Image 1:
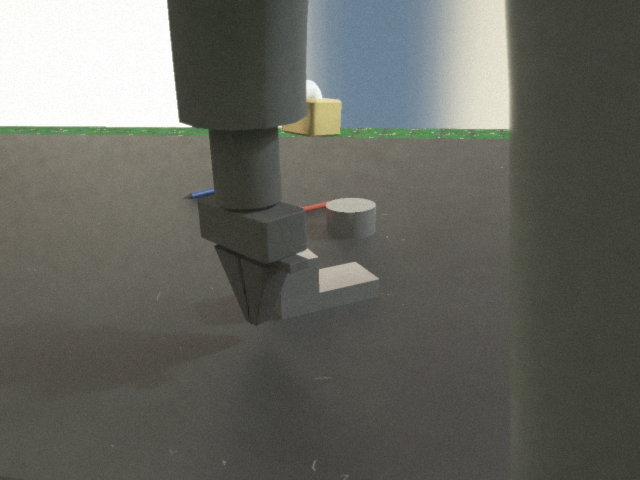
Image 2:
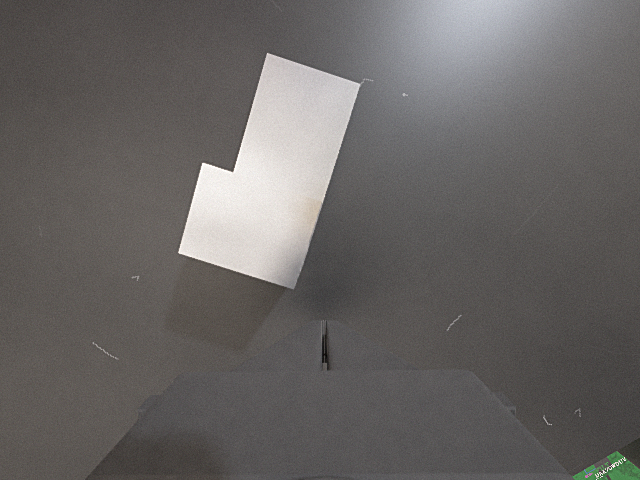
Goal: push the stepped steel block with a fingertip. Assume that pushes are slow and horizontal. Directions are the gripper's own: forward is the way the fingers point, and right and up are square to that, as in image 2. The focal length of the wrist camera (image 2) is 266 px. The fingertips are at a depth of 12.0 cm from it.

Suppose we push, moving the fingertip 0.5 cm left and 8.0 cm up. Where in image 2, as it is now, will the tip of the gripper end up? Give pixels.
[310, 149]

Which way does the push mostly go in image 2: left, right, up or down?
up

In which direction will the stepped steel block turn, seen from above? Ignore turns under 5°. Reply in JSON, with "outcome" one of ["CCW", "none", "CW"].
{"outcome": "CCW"}

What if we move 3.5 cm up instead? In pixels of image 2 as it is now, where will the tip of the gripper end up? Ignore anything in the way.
[323, 256]

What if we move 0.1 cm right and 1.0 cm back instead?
[326, 343]
